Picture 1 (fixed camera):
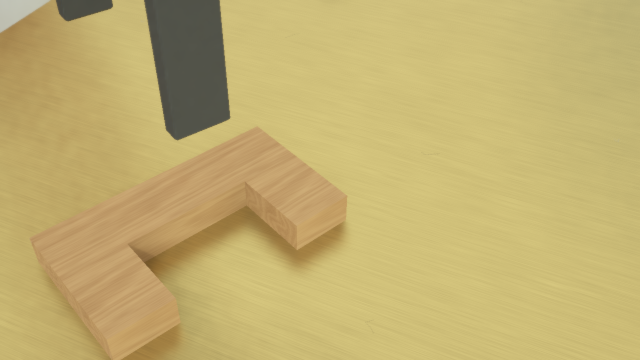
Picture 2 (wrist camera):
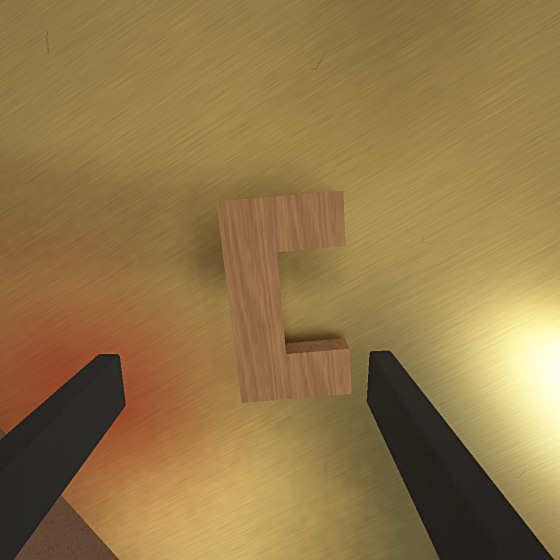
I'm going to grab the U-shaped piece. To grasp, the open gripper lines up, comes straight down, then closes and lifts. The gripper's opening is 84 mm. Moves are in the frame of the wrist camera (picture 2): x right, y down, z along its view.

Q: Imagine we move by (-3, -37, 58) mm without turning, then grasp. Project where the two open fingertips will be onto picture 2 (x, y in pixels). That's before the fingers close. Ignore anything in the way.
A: (170, 274) and (332, 273)

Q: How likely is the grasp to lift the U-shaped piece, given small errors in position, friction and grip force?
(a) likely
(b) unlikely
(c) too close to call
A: b

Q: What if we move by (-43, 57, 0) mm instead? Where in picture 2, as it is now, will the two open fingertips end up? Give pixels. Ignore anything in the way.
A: (1, 544) and (245, 539)

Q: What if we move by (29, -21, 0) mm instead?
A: (207, 319) and (448, 317)

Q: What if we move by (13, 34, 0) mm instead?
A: (161, 477) and (403, 473)

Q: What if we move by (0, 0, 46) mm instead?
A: (168, 351) and (342, 349)

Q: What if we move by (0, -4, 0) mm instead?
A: (124, 368) and (367, 365)

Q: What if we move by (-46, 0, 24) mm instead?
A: (39, 362) and (242, 360)

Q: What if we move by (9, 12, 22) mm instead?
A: (170, 391) and (373, 388)
